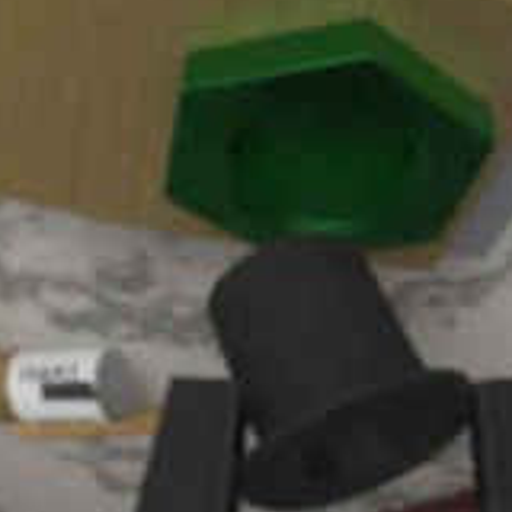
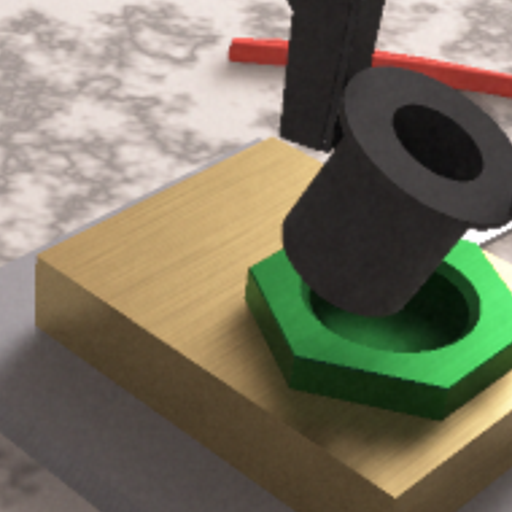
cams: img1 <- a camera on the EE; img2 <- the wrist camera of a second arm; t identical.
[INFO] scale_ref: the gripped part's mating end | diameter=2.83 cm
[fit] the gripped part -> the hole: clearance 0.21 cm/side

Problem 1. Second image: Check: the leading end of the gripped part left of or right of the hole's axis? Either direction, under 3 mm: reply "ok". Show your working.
Leading end at [346, 258], hole at [390, 295]
Gap along the axis ≈ 14.2 mm
Pushed straight in, it lands at [336, 317]
Its miss has a component of 48.9 px left
Scale that way ≈ 5.08 px/mm
Offset = 48.9 / 5.08 = 9.6 mm
Final answer: Left

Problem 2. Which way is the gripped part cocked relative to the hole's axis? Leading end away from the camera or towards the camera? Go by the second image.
Away

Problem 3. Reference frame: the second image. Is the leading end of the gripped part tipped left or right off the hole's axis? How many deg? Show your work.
Leading end at [346, 258]
30 mm back along its center line: [430, 151]
If it were straight, that would be at [367, 123]
The difference has a component of 66.9 px right
At about 5.65 px/mm, that's 66.9 / 5.65 = 11.8 mm
Its rear end leans asin(11.8 / 30) = 23° that way, so its leading end points left
Final answer: 23 degrees left

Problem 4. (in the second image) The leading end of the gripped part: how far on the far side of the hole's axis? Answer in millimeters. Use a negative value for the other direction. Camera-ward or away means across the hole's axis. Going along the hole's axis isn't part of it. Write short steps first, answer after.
The second image: leading end at [346, 258], hole at [390, 295]
The first image: leading end at [286, 288], hole at [322, 176]
Let g be the gap along the axis, d the offset away from the second image's camera, and s the offset to the right in the second image
s ≈ -9.6 mm
In the second image it looks 5.4 mm out along the axis: 0.81 g + 0.59 d + 0.01 s = 5.4
In the first image it looks 19.2 mm out along the axis: 0.8 g - 0.56 d - 0.22 s = 19.2
Solving: g = 14.2 mm, d = -10.2 mm
Final answer: -10.2

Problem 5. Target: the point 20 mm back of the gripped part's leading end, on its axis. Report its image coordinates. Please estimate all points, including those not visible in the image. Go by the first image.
[332, 385]

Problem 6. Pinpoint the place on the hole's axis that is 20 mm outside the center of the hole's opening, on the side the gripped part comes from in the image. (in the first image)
[318, 280]

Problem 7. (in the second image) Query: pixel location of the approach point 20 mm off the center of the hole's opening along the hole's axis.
[405, 213]

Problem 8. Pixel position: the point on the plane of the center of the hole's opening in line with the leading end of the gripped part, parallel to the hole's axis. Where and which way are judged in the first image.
[290, 219]

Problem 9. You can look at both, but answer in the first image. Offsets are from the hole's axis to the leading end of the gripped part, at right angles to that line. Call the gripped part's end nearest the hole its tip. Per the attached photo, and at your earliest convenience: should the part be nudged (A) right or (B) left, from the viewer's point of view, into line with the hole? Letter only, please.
A
